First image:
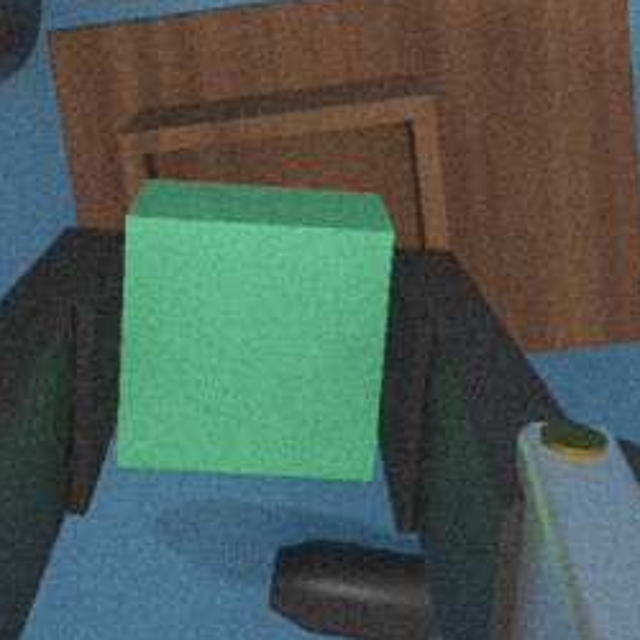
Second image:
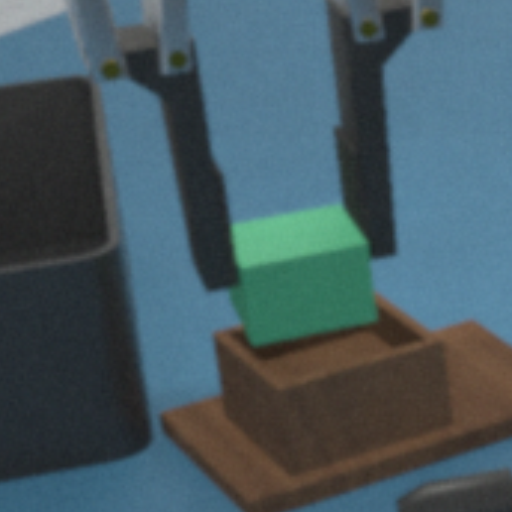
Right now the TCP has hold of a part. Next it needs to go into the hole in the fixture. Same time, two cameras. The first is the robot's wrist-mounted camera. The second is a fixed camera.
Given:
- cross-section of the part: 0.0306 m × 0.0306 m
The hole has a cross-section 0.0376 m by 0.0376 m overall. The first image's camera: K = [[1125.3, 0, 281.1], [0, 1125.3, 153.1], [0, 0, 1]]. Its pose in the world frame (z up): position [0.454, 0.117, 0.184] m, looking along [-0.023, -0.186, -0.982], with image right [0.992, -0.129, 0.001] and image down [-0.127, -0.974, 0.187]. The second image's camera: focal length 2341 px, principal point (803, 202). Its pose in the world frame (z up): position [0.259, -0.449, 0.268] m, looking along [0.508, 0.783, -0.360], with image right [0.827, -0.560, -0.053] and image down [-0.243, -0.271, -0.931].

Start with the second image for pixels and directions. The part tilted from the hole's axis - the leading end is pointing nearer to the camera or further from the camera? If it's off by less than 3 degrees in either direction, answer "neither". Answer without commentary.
neither
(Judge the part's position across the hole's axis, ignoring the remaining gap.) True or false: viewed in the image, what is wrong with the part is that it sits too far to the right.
False
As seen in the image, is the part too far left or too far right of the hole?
Too far left
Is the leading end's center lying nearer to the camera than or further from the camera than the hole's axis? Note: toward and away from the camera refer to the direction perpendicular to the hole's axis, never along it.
nearer
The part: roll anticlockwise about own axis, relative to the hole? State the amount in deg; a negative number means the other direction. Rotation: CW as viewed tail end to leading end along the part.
-11
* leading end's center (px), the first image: (255, 297)
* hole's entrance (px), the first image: (294, 266)
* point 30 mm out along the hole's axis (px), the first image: (298, 340)
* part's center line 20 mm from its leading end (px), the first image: (252, 350)
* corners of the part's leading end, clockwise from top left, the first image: (146, 178), (378, 192), (360, 410), (137, 397)
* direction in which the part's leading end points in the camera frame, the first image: [0.00, -0.19, 0.98]
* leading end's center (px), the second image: (302, 311)
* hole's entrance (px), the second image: (326, 336)
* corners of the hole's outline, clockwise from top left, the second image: (228, 333), (364, 294), (426, 339), (285, 382)
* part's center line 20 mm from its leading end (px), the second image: (292, 236)
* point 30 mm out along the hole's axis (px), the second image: (311, 225)
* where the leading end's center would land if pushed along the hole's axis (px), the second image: (307, 343)
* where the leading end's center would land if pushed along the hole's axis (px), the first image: (257, 277)
